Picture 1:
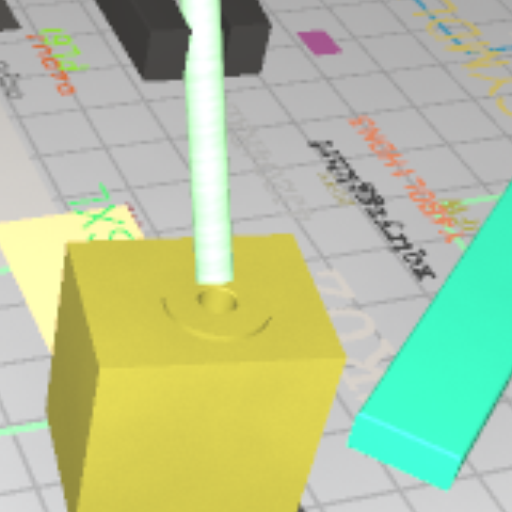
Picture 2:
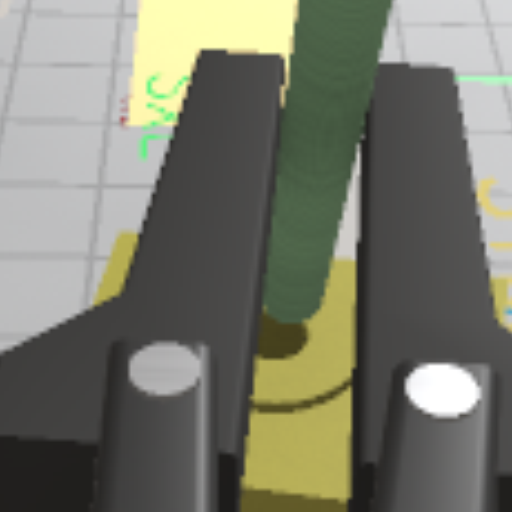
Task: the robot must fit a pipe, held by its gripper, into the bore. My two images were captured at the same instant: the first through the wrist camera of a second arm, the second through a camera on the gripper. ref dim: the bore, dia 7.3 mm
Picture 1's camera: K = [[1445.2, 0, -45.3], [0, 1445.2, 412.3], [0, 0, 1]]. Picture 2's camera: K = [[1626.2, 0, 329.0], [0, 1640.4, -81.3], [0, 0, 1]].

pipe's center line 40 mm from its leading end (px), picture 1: [203, 59]
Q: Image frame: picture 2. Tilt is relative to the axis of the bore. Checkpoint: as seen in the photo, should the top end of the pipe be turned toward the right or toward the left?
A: left
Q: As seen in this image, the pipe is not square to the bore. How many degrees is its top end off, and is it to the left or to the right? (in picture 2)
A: 2 degrees, to the right
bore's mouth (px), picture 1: [217, 299]
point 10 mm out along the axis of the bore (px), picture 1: [227, 258]
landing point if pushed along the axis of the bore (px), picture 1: [209, 302]
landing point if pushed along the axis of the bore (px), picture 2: [289, 332]
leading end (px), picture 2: [291, 292]
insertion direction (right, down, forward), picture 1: [-0.04, 0.70, 0.71]
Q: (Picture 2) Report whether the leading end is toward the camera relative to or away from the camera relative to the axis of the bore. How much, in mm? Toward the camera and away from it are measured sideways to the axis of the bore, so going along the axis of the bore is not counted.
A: away, 0.6 mm
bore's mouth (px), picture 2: [273, 334]
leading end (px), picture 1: [215, 279]
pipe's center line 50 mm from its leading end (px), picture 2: [328, 87]
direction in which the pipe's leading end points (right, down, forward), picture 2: [-0.08, 0.53, 0.85]
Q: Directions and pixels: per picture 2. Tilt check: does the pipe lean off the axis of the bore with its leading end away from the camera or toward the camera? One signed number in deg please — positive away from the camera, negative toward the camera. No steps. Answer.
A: 31
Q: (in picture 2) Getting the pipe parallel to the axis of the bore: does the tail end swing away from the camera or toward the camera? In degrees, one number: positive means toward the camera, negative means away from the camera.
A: -31
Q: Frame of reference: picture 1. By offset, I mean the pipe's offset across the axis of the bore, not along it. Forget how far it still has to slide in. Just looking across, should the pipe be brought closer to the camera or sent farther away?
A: farther away
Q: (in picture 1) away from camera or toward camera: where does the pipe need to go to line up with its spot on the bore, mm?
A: away from camera, 1.3 mm
